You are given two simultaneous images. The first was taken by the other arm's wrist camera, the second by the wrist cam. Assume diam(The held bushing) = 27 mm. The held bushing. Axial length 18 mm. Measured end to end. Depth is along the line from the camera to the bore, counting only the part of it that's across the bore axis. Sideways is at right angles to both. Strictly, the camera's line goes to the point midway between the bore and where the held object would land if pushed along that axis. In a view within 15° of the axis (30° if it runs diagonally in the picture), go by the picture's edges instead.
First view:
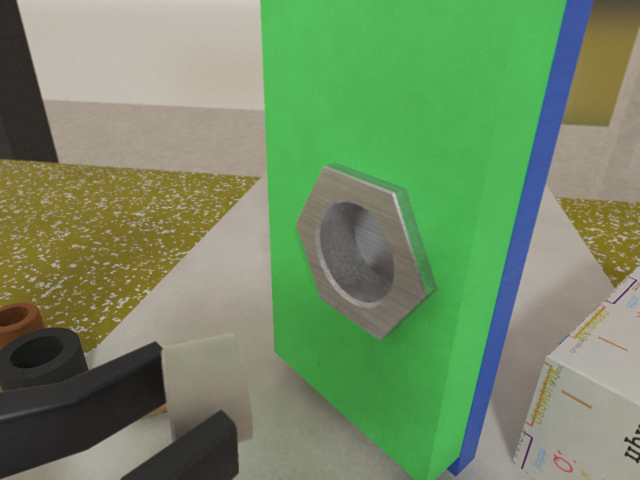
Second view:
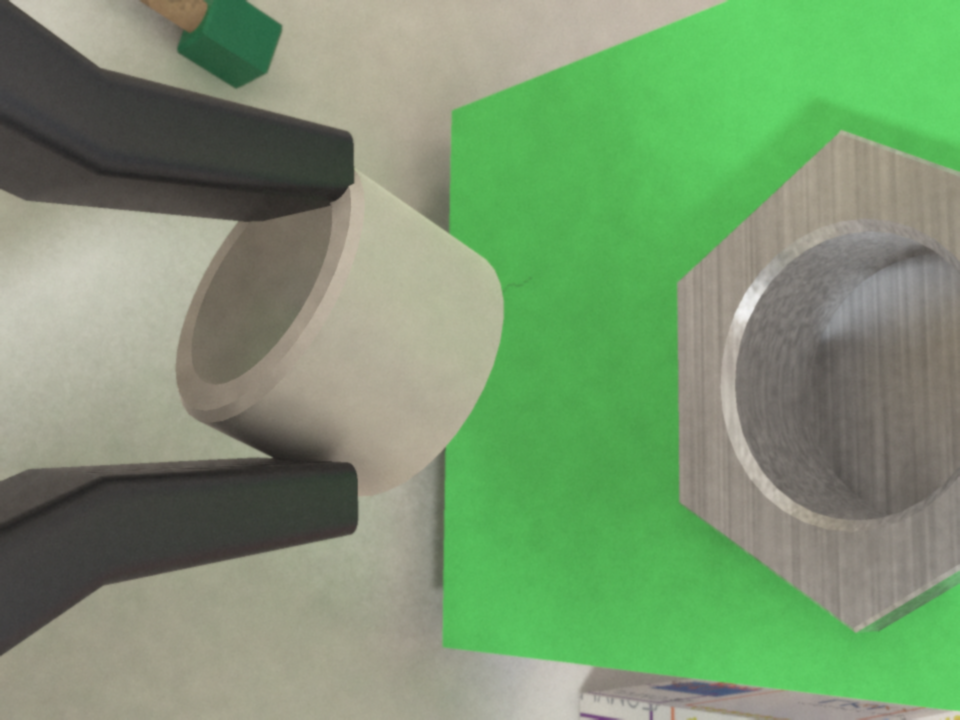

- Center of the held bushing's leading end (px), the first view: (241,384)
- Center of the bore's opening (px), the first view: (351,254)
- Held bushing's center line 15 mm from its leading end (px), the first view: (181,399)
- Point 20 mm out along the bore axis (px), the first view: (295,278)
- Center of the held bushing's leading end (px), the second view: (404,369)
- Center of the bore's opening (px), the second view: (845,373)
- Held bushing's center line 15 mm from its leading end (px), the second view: (285,298)
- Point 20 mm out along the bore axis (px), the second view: (725,353)
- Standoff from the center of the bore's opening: 39 mm
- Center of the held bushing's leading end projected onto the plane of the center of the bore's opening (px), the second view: (664,401)
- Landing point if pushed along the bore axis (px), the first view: (349,325)

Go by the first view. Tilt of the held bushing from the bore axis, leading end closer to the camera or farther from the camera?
Closer

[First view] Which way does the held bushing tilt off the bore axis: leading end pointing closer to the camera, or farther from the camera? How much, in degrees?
Closer, 14°

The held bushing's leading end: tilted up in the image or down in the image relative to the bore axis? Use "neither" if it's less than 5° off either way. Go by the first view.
Down

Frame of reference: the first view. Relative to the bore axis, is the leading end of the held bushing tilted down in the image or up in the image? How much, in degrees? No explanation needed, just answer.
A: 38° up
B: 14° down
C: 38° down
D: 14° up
B

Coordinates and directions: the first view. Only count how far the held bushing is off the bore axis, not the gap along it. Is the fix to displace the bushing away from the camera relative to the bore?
No

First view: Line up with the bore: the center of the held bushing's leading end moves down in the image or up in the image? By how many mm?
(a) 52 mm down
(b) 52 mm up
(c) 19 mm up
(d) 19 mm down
c

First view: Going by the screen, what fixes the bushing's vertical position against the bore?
Bring it higher
